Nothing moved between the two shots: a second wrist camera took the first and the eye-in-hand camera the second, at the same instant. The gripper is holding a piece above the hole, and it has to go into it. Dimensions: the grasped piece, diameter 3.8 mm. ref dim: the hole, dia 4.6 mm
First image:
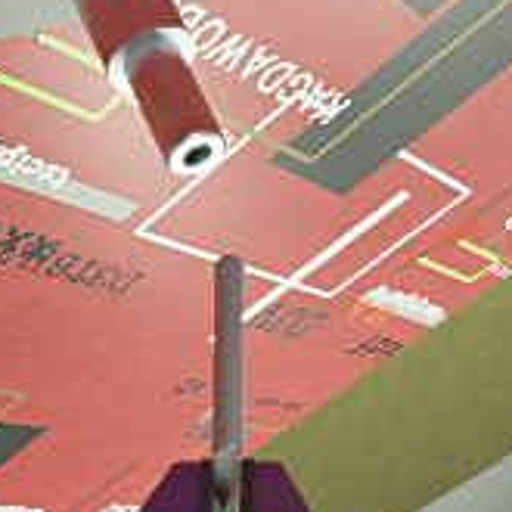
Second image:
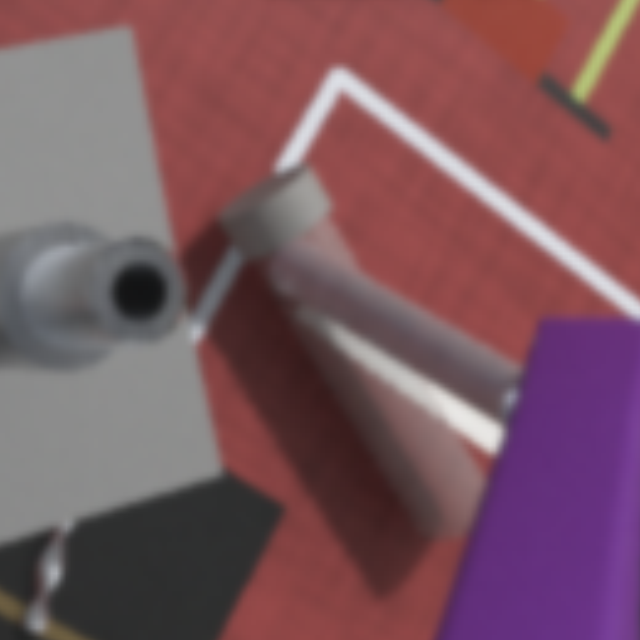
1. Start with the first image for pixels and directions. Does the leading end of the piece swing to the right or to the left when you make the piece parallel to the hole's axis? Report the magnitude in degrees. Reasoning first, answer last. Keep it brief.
Leading end at [229, 260]
30 mm back along its center line: [226, 481]
If it were straight, that would be at [325, 462]
The difference has a component of 97.1 px to the left
At about 8.32 px/mm, that's 97.1 / 8.32 = 11.7 mm
Its back end leans asin(11.7 / 30) = 23° that way, so its leading end points to the right
Final answer: 23 degrees left

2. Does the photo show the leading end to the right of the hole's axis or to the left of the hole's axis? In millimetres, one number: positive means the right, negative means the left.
-2.1

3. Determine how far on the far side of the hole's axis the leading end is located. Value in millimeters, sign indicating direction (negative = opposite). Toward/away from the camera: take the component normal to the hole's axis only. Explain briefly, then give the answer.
The first image: leading end at [229, 260], hole at [197, 155]
The second image: leading end at [289, 263], hole at [139, 291]
Let g be the gap along the axis, d the offset away from the first image's camera, and s the offset to the right in the first image
s ≈ -2.1 mm
In the first image it looks 13.5 mm out along the axis: 0.84 g + 0.54 d = 13.5
In the second image it looks 10.7 mm out along the axis: 0.38 g + 0.81 d - 0.45 s = 10.7
Solving: g = 11.9 mm, d = 6.4 mm
Final answer: 6.4

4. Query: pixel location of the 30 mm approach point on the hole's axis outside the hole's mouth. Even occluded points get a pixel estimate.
[292, 353]

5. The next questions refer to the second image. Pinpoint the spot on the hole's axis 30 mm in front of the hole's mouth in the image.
[329, 279]

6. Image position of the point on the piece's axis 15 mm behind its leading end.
[417, 340]

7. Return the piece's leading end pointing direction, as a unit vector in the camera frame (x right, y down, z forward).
[-0.71, -0.40, 0.58]

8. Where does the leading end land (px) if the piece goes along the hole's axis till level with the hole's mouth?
[218, 269]

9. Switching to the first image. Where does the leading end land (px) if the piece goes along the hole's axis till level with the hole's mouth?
[194, 187]

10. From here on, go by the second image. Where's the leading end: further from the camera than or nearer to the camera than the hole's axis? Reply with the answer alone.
Further

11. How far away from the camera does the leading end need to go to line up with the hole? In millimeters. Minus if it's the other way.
-6.6

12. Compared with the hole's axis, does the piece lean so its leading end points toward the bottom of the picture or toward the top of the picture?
Up
